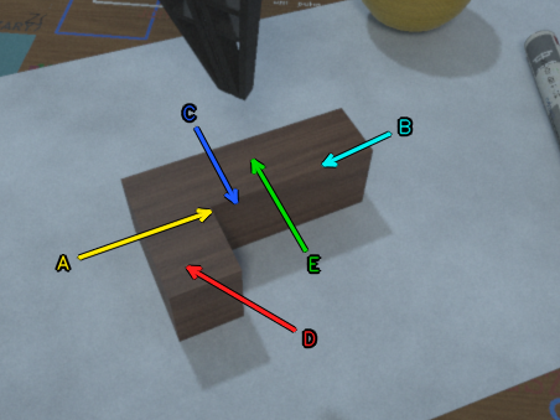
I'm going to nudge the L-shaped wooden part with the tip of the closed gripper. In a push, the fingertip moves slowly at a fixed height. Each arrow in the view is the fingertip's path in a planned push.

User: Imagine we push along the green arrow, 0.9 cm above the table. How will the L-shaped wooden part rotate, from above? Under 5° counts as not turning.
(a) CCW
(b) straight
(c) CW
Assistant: a

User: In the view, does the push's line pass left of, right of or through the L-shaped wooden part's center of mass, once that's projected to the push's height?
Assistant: Right of it

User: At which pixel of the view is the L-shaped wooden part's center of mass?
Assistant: [238, 209]

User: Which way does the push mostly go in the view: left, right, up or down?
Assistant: up

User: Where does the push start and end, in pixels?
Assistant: From [305, 250] to [253, 161]
